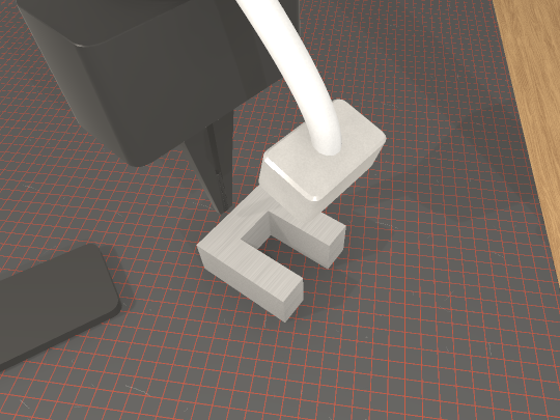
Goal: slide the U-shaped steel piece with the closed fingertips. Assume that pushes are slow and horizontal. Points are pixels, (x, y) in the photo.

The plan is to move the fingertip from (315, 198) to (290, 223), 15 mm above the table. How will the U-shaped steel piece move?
It slides along with almost no turn.
